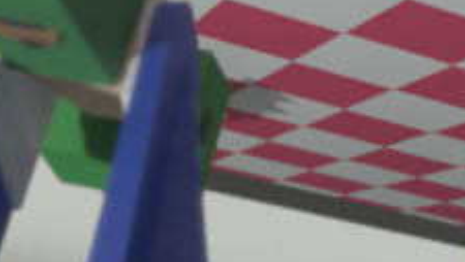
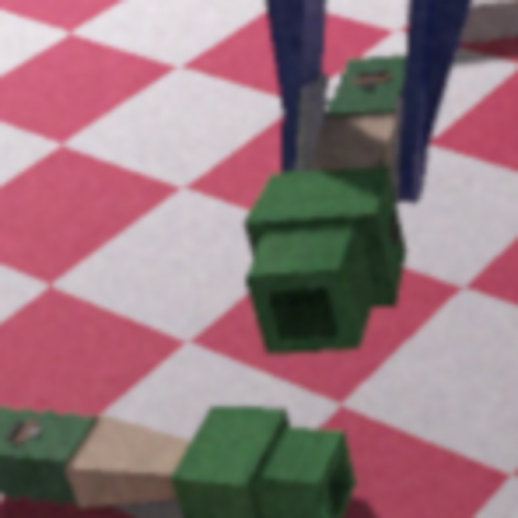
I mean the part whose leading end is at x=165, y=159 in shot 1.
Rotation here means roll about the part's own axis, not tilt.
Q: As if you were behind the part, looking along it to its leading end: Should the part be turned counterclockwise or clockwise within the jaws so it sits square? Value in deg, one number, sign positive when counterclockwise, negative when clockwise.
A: 11
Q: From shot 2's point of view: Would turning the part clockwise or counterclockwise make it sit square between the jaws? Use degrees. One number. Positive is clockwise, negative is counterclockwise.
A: 11
